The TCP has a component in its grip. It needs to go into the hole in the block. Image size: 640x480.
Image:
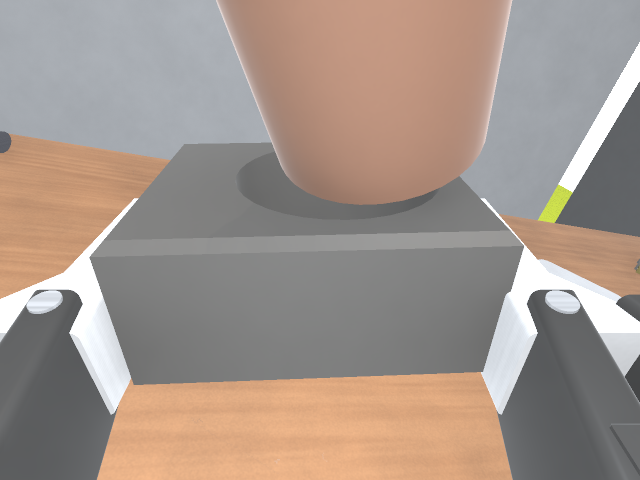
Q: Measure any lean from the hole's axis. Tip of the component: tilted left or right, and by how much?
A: Right by 9°
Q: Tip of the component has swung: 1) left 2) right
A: 2
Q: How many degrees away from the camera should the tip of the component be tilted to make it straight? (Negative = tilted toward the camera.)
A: -20°
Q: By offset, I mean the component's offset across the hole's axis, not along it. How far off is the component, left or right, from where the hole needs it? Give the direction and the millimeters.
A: 7.6 mm right
